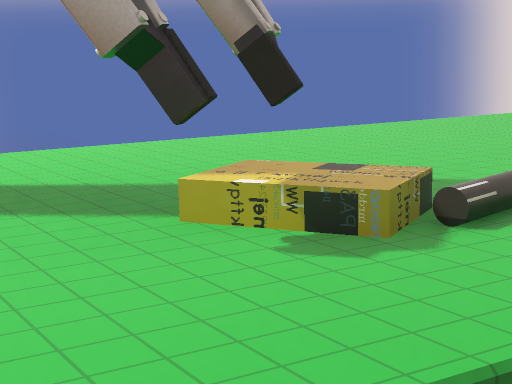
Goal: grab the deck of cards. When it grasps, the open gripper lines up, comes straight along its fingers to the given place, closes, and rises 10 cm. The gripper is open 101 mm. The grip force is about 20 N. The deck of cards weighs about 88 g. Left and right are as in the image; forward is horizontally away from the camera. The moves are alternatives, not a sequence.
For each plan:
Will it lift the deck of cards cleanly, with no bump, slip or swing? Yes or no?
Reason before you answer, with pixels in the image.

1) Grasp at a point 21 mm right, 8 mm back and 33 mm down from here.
Open fingertips: [258, 196] and [330, 162]
Their height above the table: 16 mm
Way in: clear.
The fingers overlap it by 9 mm from their tips.
Width at the pads: 66 mm
Once gripped, the pads press on it about 10° from head-on.
Weight: about 88 g
Center of mass: [308, 193]
The pads can hold that.
Answer: Yes

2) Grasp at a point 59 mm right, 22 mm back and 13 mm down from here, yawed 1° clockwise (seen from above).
Open fingertips: [358, 148] and [413, 124]
Their height above the table: 35 mm
Way in: clear.
Between the pads: nothing. They close 15 mm short of it.
Answer: No
